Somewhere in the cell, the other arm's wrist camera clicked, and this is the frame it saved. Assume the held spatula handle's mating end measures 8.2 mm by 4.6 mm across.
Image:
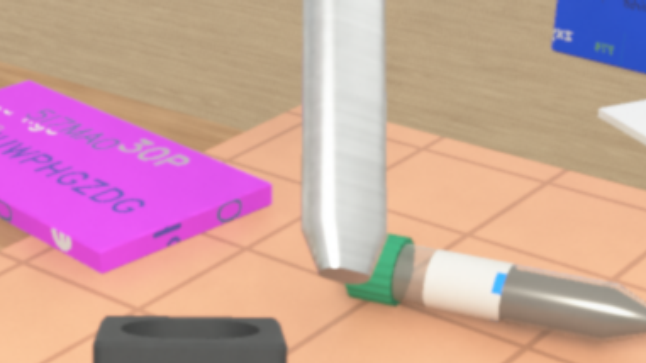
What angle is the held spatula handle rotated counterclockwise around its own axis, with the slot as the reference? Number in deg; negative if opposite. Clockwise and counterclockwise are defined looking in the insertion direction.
+28
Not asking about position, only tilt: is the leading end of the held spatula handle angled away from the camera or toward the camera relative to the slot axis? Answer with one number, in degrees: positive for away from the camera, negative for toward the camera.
-31
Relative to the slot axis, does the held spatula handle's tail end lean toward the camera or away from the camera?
away
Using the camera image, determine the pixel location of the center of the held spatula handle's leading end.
[344, 275]
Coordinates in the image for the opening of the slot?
[190, 328]
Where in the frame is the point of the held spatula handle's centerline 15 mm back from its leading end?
[344, 120]
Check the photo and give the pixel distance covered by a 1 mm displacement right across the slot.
11.3
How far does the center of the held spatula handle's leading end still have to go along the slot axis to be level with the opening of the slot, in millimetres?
4.8 mm
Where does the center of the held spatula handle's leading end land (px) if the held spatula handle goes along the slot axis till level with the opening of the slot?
[341, 329]
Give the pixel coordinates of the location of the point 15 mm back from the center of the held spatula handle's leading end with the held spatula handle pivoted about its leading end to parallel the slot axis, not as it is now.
[353, 97]
